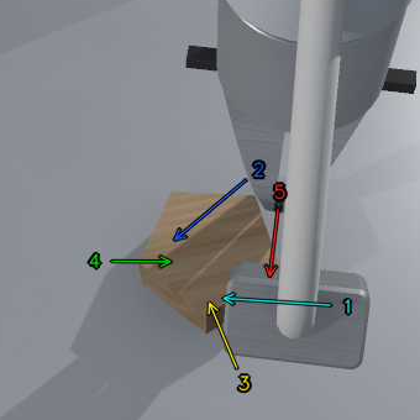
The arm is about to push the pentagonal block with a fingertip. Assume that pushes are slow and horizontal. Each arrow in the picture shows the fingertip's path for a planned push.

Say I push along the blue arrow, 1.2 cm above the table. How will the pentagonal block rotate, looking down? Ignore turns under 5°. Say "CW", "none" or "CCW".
CCW
